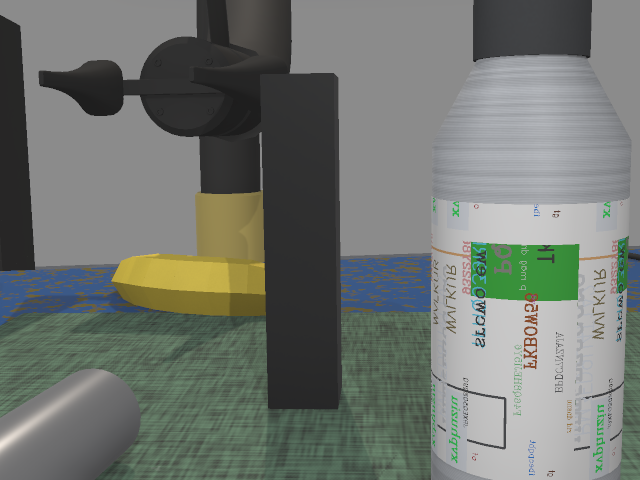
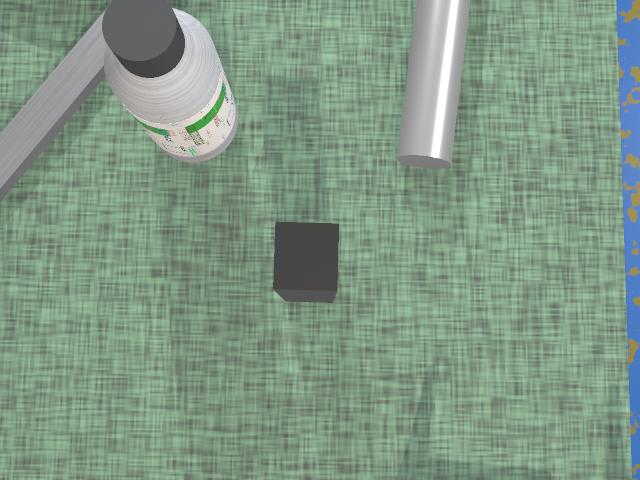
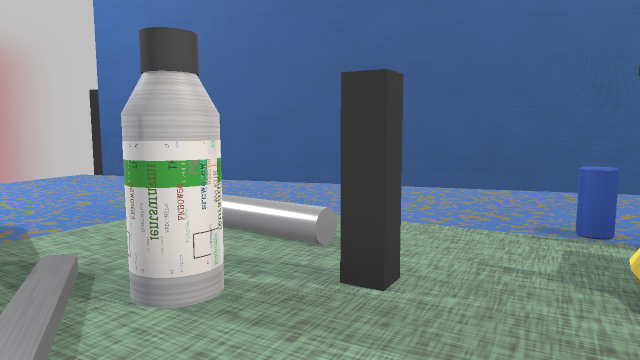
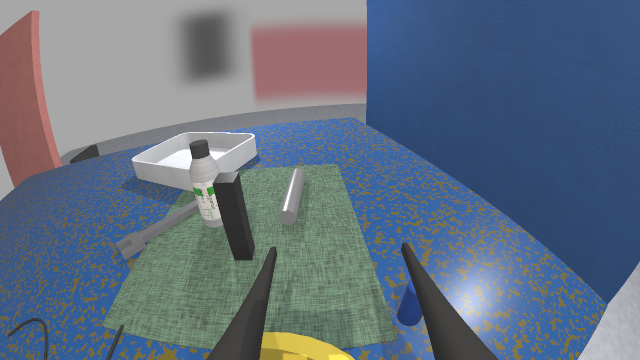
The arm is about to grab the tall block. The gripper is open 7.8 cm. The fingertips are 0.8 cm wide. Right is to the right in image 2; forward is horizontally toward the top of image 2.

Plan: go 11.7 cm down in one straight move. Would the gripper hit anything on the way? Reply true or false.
true
